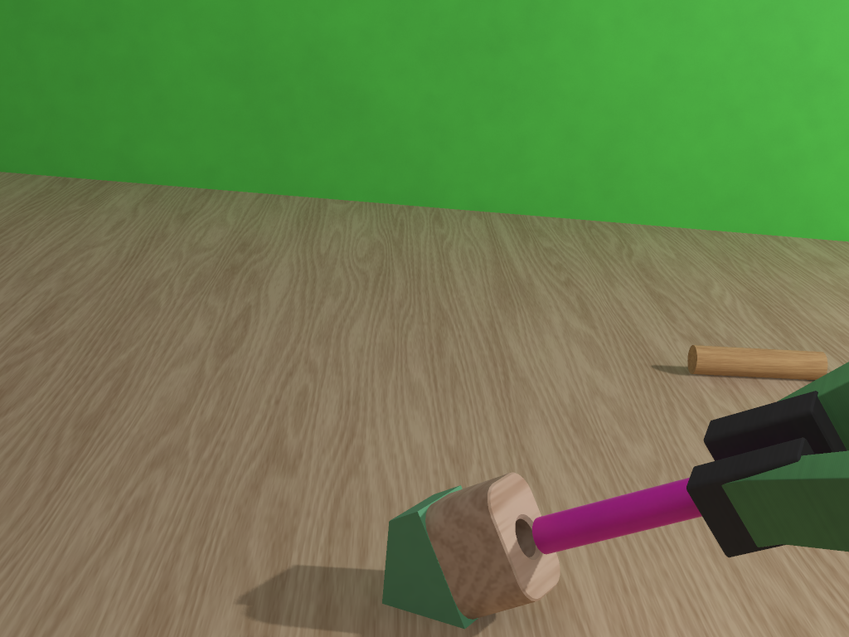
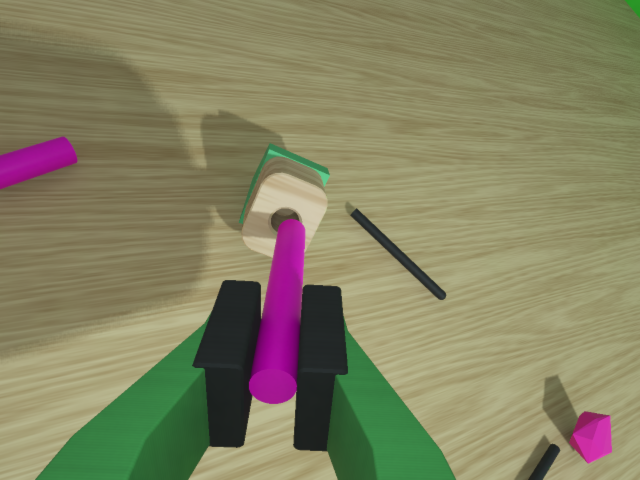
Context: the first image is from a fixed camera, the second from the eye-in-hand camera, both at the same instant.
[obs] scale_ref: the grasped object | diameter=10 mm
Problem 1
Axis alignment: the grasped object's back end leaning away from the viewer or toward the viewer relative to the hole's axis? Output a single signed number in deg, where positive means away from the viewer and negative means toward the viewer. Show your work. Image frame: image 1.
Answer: If it were straight, the grasped object would be seen about 62° from end-on
It's seen about 58° from end-on
Its back end leans 62 - 58 = 4° toward the viewer, so its tip points away from the viewer
Final answer: -4
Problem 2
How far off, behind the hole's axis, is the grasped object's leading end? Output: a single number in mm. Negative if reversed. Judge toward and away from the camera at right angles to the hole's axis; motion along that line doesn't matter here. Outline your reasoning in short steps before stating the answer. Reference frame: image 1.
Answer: Image 1: tip at (543, 535), hole at (528, 536)
Image 2: tip at (291, 231), hole at (285, 222)
Let g be the gap along the axis, d the offset away from image 1's camera, and s the offset downward in image 1
s ≈ 0.8 mm
In image 1 it looks 3.9 mm out along the axis: 0.88 g + 0.48 d = 3.9
In image 2 it looks 2.3 mm across the axis (right is positive): 0.83 d - 0.56 s = 2.3
Solving: g = 2.6 mm, d = 3.3 mm
Final answer: 3.3
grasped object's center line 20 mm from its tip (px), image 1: (606, 519)
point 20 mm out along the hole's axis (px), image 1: (593, 516)
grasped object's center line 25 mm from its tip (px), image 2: (287, 266)
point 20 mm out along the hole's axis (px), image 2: (286, 248)
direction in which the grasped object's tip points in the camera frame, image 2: [-0.01, -0.46, 0.89]
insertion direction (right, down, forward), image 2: [-0.09, -0.46, 0.88]
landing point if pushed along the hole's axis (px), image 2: (291, 228)
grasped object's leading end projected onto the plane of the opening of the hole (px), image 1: (534, 538)
